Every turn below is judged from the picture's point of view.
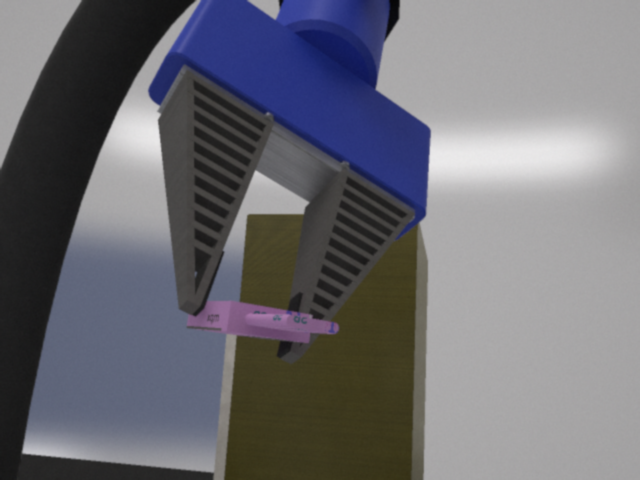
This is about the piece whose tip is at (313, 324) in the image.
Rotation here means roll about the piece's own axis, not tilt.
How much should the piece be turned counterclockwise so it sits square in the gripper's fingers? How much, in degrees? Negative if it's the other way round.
-18
